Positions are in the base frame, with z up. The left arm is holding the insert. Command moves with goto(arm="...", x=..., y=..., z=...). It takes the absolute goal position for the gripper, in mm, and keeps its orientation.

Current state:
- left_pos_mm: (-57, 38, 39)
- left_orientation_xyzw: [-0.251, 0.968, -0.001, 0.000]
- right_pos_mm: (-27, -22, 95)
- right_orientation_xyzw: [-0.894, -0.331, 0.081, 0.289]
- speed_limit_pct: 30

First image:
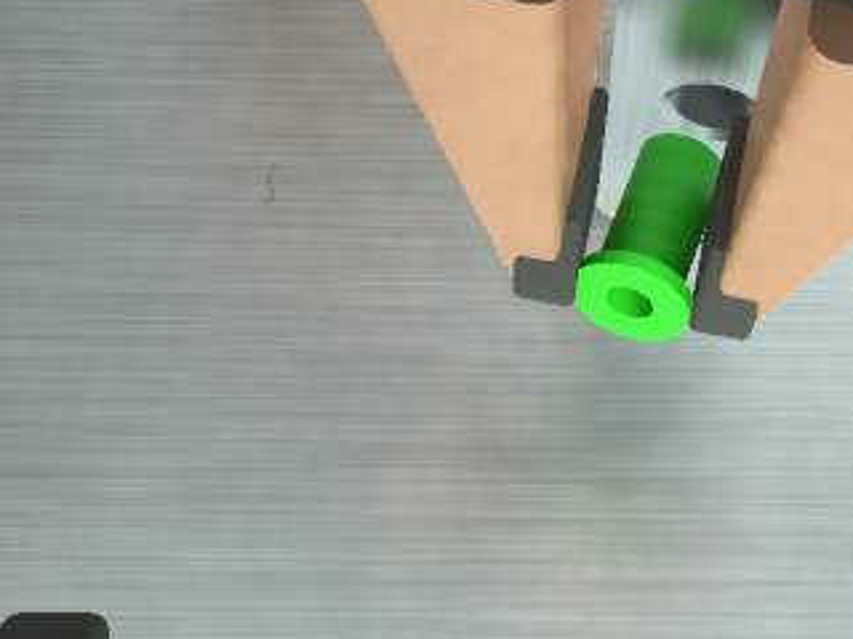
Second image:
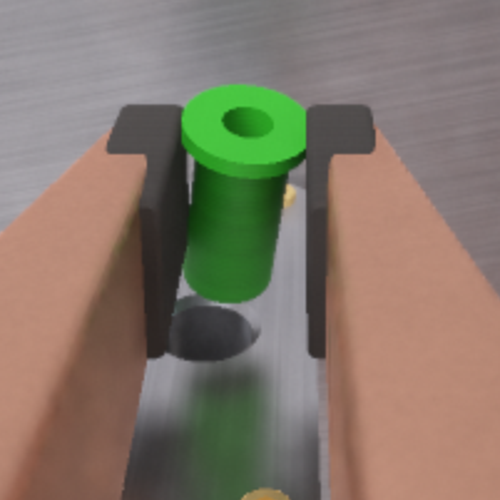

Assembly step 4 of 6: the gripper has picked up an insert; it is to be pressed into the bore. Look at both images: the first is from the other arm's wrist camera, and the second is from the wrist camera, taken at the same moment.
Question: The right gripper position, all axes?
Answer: (-27, -22, 95)
